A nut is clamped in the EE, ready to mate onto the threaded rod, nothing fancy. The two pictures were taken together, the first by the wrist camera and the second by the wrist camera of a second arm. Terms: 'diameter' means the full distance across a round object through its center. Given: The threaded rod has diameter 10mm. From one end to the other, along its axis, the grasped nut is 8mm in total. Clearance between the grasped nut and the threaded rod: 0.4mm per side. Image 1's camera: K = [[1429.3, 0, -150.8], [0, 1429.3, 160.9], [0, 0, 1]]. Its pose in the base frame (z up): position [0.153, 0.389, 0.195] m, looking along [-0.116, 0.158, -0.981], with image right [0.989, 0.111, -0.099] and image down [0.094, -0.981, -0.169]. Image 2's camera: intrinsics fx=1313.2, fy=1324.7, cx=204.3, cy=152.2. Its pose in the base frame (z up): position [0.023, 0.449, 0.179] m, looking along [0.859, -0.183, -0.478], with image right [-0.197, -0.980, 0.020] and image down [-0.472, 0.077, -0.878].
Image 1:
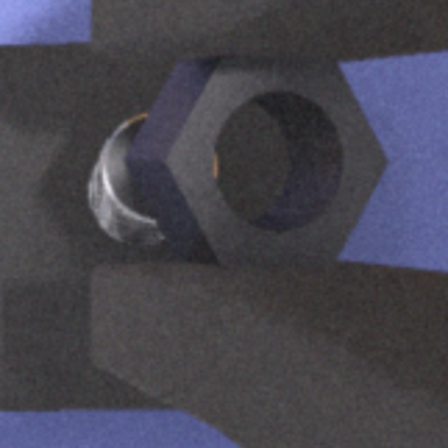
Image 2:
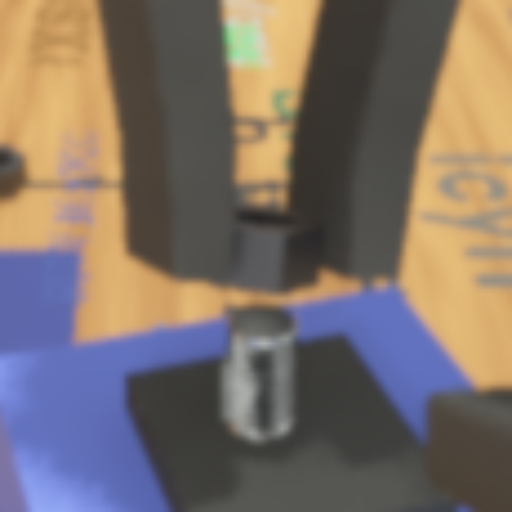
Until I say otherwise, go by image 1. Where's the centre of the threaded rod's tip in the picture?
(159,167)
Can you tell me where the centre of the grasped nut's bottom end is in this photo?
(227,161)
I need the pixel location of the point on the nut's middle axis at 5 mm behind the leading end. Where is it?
(257,161)
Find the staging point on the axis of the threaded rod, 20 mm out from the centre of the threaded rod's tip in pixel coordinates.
(191,120)
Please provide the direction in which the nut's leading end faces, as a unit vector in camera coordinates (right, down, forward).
[-0.20, 0.00, 0.98]
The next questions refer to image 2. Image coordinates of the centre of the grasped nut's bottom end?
(253,278)
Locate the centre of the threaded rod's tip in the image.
(262,321)
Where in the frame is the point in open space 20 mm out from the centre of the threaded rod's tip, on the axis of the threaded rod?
(269,194)
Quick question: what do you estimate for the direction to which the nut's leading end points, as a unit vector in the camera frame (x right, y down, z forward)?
[-0.09, 0.98, 0.16]
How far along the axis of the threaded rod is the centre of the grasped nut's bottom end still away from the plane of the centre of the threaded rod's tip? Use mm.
3.7 mm
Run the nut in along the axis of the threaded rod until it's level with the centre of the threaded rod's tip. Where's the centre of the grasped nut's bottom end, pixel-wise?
(252,300)
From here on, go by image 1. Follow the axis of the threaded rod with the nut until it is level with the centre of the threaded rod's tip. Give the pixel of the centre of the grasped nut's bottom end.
(220,168)
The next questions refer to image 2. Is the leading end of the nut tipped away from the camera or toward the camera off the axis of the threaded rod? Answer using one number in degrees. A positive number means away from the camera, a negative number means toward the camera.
-19.5
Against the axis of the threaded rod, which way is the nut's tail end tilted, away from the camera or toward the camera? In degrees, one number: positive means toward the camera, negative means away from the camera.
-19.5
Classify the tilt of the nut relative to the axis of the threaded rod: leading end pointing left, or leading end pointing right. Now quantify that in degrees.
Left, 2.8 deg
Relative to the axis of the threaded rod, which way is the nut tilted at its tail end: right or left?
Right
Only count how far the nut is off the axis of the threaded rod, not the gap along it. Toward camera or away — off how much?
4.8 mm away from the camera.
